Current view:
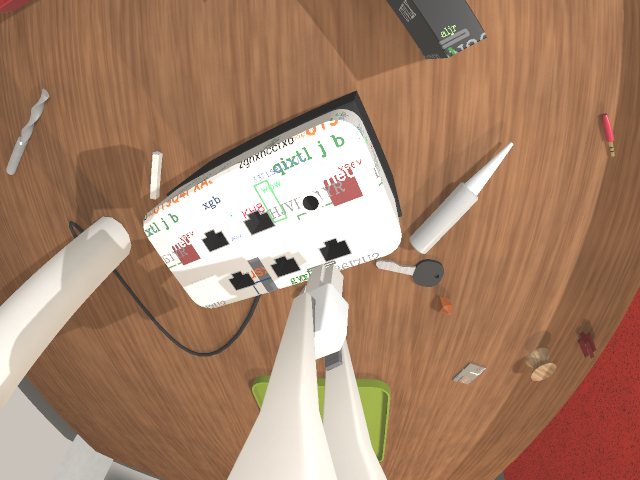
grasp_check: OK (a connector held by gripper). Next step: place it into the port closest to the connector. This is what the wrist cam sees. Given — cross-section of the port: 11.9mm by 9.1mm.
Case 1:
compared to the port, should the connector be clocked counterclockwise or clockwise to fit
clockwise
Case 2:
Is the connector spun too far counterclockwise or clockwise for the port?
Counterclockwise
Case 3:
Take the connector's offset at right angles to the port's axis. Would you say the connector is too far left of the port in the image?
Yes
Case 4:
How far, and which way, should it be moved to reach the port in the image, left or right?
2 mm right
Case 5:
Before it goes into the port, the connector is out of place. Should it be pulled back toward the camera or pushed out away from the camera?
Pushed out
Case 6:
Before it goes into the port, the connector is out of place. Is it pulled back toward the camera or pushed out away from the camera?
Pulled back
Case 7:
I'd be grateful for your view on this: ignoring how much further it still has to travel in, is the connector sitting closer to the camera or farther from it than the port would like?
closer
